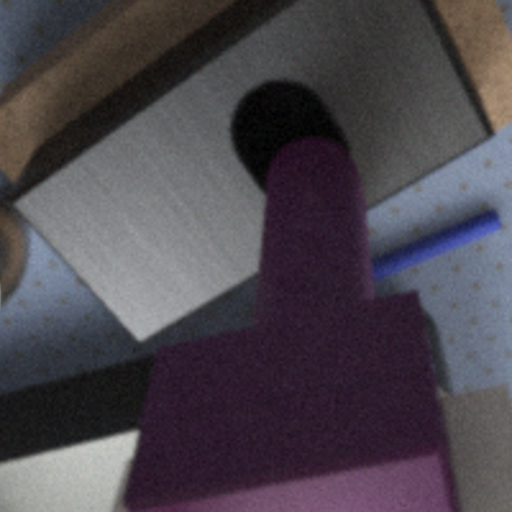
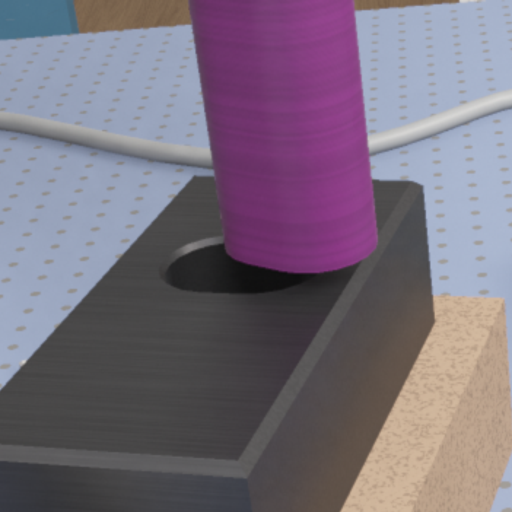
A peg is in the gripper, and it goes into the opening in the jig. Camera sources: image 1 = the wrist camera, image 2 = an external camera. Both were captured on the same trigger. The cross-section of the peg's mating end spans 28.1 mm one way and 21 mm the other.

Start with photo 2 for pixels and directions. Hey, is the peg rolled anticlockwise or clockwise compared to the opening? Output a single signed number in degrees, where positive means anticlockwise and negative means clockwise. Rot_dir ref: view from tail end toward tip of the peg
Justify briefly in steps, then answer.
Across its tip, its midline runs from x=238, y=230 to x=366, y=256
Matched to the opening, that would run from x=226, y=240 to x=377, y=245
So it's rolled about 18° clockwise
Answer: -18
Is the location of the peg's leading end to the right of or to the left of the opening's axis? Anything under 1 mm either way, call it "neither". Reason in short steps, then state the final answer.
Tip at x=300, y=242, opening at x=243, y=263
Gap along the axis ≈ 4.6 mm
Pushed straight in, it lands at x=303, y=266
Its miss has a component of 59.9 px to the right
Scale that way ≈ 5.65 px/mm
Offset = 59.9 / 5.65 = 10.6 mm
Answer: right
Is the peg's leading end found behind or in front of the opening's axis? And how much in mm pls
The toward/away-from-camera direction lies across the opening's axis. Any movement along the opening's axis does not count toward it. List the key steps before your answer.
Photo 2: tip at x=300, y=242, opening at x=243, y=263
Photo 1: tip at x=317, y=198, opening at x=291, y=147
Let g be the gap along the axis, d the offset away from photo 2's camera, and s the offset to the right in photo 2
s ≈ 10.6 mm
In photo 2 it looks 2.1 mm out along the axis: 0.91 g + 0.42 d - 0.01 s = 2.1
In photo 1 it looks 10.5 mm out along the axis: 0.37 g - 0.8 d + 0.48 s = 10.5
Solving: g = 4.6 mm, d = -4.7 mm
Answer: in front, 4.7 mm
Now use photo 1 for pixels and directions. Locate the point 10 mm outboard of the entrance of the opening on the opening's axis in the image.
x=290, y=165
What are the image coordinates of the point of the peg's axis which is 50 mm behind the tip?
x=317, y=315
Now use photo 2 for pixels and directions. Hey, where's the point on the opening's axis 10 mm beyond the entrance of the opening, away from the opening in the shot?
x=235, y=212
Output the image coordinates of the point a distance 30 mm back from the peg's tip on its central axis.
x=280, y=79
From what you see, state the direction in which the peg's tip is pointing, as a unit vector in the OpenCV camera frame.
[0.08, 0.87, 0.48]
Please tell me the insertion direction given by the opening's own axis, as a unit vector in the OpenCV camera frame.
[0.08, 0.87, 0.49]
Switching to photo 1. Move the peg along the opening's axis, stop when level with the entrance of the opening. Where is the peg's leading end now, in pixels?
x=317, y=190
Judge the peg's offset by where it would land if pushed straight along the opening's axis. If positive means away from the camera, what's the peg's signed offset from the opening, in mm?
+9.7 mm
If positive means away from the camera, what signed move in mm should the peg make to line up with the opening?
-9.7 mm
